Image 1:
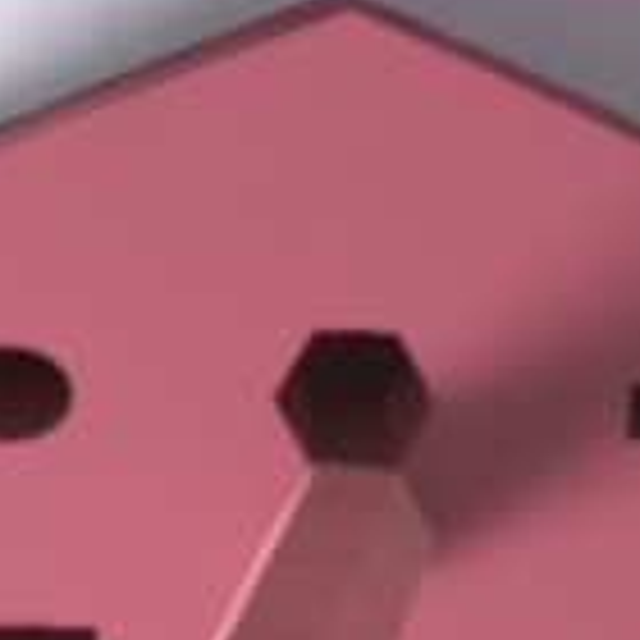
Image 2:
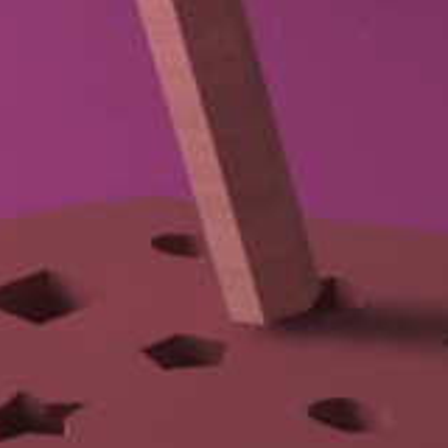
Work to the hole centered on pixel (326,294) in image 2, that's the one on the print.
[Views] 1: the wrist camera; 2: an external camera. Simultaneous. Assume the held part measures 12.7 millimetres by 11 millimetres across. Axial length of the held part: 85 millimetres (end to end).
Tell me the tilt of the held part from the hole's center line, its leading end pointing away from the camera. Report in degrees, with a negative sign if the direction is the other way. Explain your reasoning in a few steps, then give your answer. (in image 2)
If it were straight, the held part would be seen about 68° from end-on
It's seen about 70° from end-on
Its tail end leans 70 - 68 = 2° farther from the camera, so its leading end points closer to the camera
Final answer: -2
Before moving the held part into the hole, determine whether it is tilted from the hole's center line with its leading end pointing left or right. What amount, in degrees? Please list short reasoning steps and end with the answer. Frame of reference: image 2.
Leading end at [276, 304]
30 mm back along its center line: [214, 86]
If it were straight, that would be at [277, 80]
The difference has a component of 62.9 px left
At about 8.05 px/mm, that's 62.9 / 8.05 = 7.8 mm
Its tail end leans asin(7.8 / 30) = 15° that way, so its leading end points right
Final answer: 15° right
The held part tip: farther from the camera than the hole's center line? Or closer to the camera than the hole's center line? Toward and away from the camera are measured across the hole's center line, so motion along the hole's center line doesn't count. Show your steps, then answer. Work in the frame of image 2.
Image 2: leading end at [276, 304], hole at [326, 294]
Image 1: leading end at [355, 530], hole at [354, 400]
Let g be the gap along the axis, d the offset away from image 2's camera, and s the offset to the right in image 2
s ≈ -6.6 mm
In image 2 it looks -1.3 mm out along the axis: 0.93 g + 0.37 d = -1.3
In image 1 it looks 10.2 mm out along the axis: 0.23 g - 0.8 d - 0.55 s = 10.2
Solving: g = 1.7 mm, d = -7.7 mm
Final answer: closer
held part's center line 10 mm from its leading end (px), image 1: [329, 588]
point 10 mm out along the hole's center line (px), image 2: [327, 223]
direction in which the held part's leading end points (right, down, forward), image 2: [0.27, 0.88, 0.38]
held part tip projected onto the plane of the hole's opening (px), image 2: [276, 316]
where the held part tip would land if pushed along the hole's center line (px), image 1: [354, 524]
